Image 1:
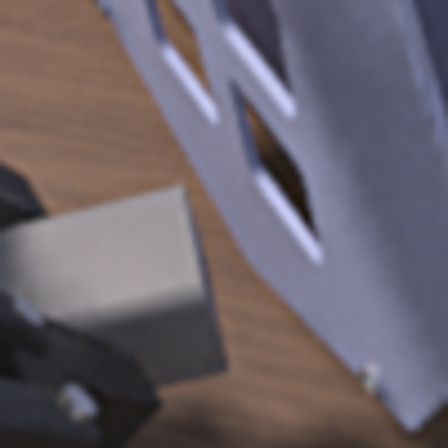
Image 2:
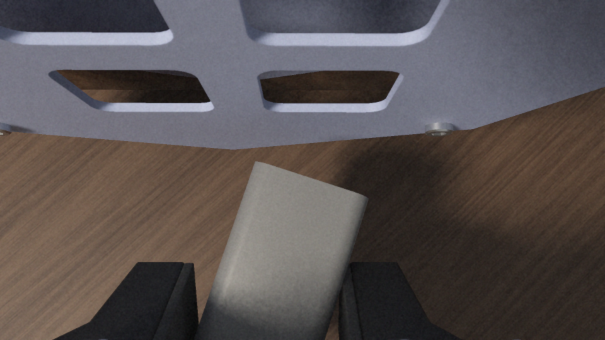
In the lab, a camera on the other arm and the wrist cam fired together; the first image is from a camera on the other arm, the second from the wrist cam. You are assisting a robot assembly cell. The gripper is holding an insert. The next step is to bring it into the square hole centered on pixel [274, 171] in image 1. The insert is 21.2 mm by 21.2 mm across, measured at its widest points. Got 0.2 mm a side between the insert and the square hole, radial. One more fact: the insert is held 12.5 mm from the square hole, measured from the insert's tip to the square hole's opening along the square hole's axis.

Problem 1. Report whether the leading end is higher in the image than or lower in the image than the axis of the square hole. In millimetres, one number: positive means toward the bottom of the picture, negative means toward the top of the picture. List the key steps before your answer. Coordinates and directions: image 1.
Leading end at (206, 279), square hole at (274, 171)
Gap along the axis ≈ 12.5 mm
Pushed straight in, it lands at (283, 238)
Its miss has a component of 63.1 px toward the bottom of the picture
Scale that way ≈ 7.26 px/mm
Offset = 63.1 / 7.26 = 8.7 mm
=> 8.7

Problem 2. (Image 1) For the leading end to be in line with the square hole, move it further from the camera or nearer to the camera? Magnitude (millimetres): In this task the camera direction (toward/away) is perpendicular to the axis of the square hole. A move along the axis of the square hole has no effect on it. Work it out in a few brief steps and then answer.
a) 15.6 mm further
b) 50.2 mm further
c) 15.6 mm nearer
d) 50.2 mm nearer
Image 1: leading end at (206, 279), square hole at (274, 171)
Image 2: leading end at (310, 185), square hole at (327, 93)
Let g be the gap along the axis, d the offset away from image 1's camera, and s the offset downward in image 1
s ≈ 8.7 mm
In image 1 it looks 15.6 mm out along the axis: 0.98 g + 0.22 d = 15.6
In image 2 it looks -3.3 mm across the axis (right is positive): -0.64 d + 0.77 s = -3.3
Solving: g = 12.4 mm, d = 15.6 mm
=> c

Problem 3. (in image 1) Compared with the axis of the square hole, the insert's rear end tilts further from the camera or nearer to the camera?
Further

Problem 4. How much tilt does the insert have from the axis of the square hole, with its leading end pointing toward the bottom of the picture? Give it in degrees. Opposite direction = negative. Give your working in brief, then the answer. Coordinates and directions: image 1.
Leading end at (206, 279)
20 mm back along its center line: (70, 313)
If it were straight, that would be at (81, 345)
The difference has a component of 33.9 px toward the top of the picture
At about 7.14 px/mm, that's 33.9 / 7.14 = 4.7 mm
Its rear end leans asin(4.7 / 20) = 14° that way, so its leading end points toward the bottom of the picture
=> 14

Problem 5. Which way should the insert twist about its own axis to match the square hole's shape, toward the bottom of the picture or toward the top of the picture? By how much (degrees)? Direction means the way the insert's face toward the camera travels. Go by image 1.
0 deg

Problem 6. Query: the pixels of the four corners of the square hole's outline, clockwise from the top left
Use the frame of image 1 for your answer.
(225, 68), (305, 173), (323, 273), (248, 170)

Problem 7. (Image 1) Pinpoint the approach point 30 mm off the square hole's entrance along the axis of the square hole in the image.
(74, 275)

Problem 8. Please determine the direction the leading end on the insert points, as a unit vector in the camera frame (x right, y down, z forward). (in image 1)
[0.97, -0.24, 0.10]

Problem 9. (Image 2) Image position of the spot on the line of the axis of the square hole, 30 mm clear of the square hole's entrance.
(328, 283)

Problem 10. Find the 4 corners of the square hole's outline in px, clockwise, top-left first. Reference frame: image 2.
(255, 70), (408, 70), (383, 112), (264, 112)

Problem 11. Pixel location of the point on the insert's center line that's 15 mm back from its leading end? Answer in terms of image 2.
(286, 260)

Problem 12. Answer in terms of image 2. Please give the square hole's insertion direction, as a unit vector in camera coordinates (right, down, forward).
[0.00, -0.99, 0.16]

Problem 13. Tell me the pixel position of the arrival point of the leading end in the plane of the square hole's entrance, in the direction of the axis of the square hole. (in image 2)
(310, 121)

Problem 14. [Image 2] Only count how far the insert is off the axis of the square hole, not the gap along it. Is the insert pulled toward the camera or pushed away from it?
pushed

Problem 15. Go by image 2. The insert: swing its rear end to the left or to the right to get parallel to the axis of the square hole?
Right

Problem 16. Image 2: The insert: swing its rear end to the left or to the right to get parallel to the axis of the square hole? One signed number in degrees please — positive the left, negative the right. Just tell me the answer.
-18
